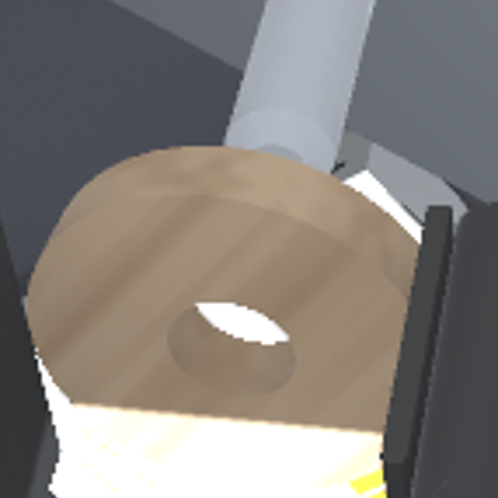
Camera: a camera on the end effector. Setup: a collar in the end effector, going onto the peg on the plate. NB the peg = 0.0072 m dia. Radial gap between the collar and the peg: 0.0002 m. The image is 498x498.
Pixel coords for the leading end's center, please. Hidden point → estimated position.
(253,296)
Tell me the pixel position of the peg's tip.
(275,168)
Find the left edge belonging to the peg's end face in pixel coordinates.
(245,160)
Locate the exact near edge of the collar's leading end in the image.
(291,155)
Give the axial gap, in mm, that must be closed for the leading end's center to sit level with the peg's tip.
13 mm
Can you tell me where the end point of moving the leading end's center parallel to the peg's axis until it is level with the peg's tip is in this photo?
(291,155)
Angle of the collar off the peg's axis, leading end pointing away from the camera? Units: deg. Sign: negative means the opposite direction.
-2
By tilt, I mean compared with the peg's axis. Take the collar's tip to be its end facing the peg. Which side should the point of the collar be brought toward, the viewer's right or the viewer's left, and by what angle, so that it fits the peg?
The viewer's left, 6°
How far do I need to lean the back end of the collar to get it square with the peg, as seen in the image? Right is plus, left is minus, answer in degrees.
6°
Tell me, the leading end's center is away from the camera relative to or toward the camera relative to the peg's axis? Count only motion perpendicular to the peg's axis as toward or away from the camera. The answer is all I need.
Toward
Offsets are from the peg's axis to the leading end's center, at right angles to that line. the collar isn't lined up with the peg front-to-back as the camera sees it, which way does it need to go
back, away from the camera
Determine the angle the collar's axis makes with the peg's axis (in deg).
6°
